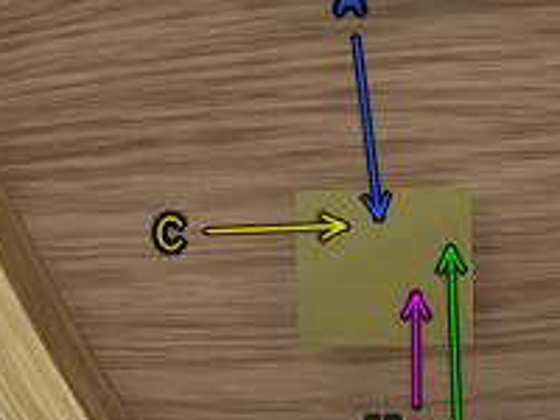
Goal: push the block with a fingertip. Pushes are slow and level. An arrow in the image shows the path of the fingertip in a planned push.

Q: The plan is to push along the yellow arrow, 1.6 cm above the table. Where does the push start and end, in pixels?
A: From (207, 231) to (344, 225)

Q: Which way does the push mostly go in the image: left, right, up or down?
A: right

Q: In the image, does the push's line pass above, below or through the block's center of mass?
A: Above it

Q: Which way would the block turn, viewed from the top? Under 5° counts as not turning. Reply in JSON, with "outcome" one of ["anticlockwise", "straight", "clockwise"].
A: {"outcome": "clockwise"}
